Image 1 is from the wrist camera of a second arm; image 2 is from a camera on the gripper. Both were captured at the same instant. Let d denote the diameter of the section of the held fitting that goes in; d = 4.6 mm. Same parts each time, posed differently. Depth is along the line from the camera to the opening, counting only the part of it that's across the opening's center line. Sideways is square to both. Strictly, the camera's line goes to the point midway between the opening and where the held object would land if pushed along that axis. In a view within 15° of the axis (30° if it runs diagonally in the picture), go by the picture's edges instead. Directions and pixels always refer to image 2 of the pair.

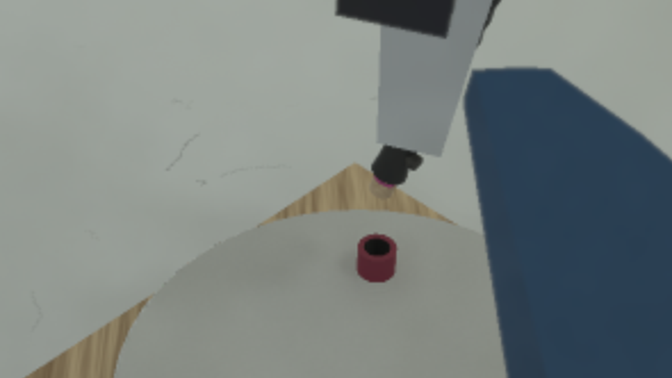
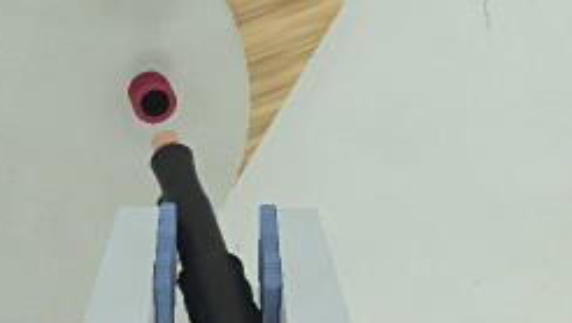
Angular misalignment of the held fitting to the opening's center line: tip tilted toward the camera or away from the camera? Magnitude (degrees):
toward, 16°
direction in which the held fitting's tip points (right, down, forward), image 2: [-0.27, -0.72, 0.64]
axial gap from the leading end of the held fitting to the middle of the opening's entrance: 15.4 mm

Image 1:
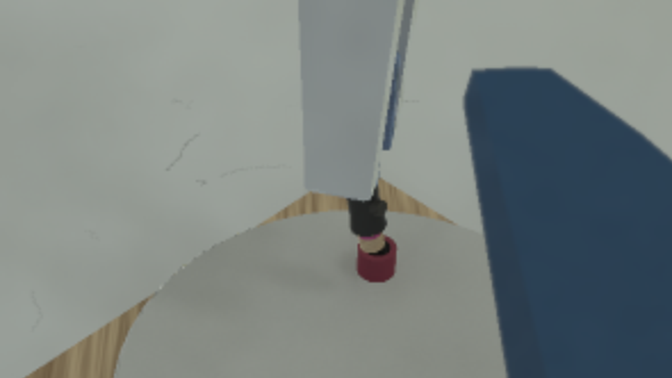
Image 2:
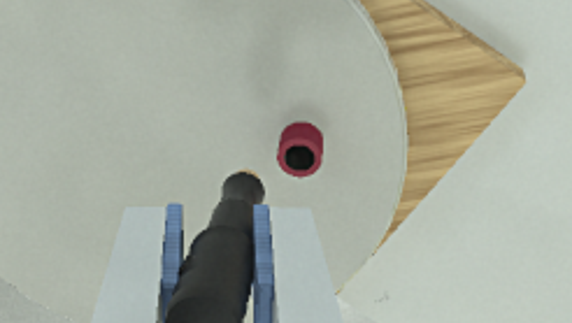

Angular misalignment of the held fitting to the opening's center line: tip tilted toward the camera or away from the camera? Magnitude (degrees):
away, 11°
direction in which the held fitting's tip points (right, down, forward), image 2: [0.11, -0.43, 0.90]
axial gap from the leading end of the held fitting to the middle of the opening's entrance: 8.1 mm

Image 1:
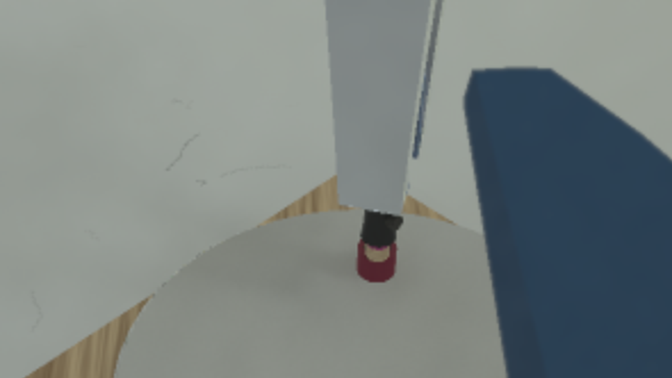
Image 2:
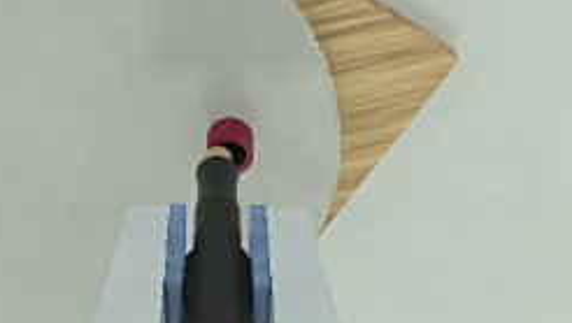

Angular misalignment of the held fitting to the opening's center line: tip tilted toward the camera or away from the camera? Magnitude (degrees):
0°
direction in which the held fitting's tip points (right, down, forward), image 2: [-0.02, -0.60, 0.80]
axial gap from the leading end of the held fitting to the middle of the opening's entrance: 0.2 mm

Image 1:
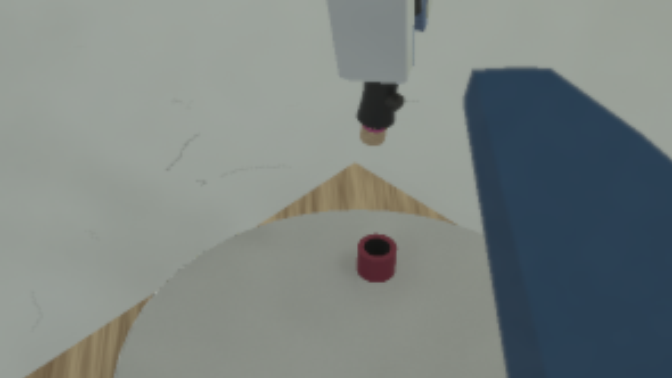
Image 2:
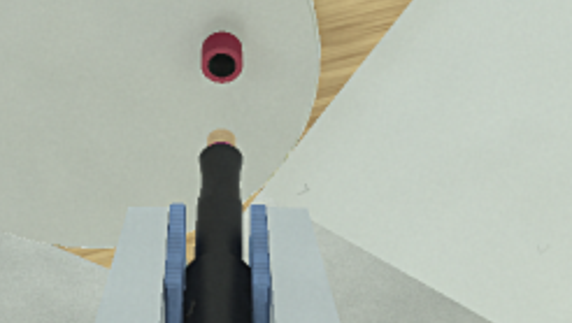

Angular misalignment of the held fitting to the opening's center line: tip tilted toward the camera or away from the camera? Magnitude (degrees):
toward, 5°
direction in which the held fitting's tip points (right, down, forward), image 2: [0.00, -0.73, 0.68]
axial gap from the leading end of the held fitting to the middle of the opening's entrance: 26.5 mm
